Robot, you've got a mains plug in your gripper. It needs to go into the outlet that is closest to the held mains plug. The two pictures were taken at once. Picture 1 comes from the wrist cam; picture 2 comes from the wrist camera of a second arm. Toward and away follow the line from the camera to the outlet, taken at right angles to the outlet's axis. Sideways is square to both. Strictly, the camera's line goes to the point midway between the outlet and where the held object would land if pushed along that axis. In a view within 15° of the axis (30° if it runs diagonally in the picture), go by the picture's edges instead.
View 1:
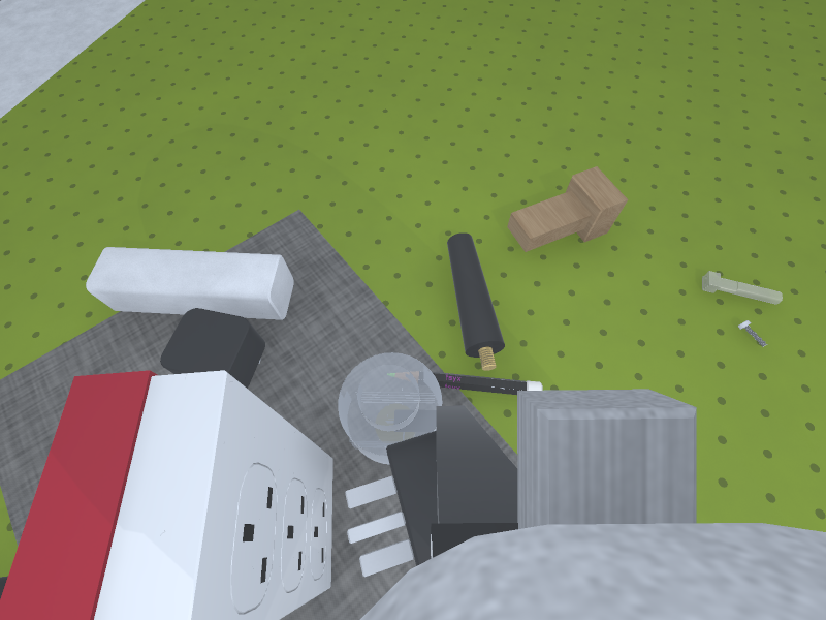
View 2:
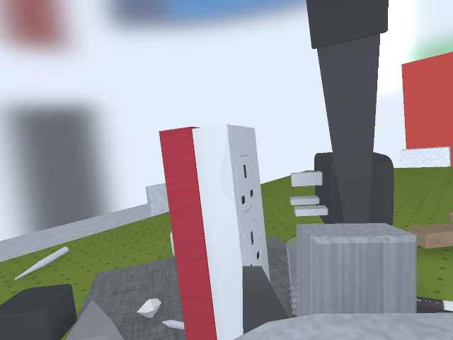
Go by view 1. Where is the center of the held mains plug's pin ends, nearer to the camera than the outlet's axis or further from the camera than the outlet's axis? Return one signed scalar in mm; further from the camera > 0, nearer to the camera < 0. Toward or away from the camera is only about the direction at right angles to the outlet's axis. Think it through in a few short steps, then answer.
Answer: View 1: tip at (351, 534), outlet at (257, 532)
View 2: tip at (291, 191), outlet at (246, 182)
Let g be the gap along the axis, d the offset away from view 1's camera, and s the offset downward in view 1
s ≈ 3.0 mm
In view 1 it looks 30.3 mm out along the axis: 0.94 g + 0.33 d = 30.3
In view 2 it looks 7.5 mm across the axis (down is positive): 0.99 d + 0.15 s = 7.5
Solving: g = 29.7 mm, d = 7.1 mm
Answer: +7.1
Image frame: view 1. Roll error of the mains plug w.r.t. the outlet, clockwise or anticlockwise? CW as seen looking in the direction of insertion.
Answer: anticlockwise
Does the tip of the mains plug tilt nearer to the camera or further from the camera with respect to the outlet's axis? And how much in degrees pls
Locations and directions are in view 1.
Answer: nearer, 2 deg
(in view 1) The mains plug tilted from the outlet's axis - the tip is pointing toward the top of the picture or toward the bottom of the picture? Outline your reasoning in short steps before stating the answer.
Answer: Tip at (351, 534)
20 mm back along its center line: (407, 515)
If it were straight, that would be at (410, 529)
The difference has a component of 14.2 px toward the top of the picture
At about 3.27 px/mm, that's 14.2 / 3.27 = 4.3 mm
Its back end leans asin(4.3 / 20) = 12° that way, so its tip points toward the bottom of the picture
Answer: down
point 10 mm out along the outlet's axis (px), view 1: (288, 529)
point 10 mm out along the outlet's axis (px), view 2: (260, 181)
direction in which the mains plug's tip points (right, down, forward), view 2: [-0.99, 0.06, 0.12]
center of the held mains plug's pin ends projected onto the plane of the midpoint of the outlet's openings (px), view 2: (246, 193)
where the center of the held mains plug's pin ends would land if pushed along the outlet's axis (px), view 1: (263, 542)
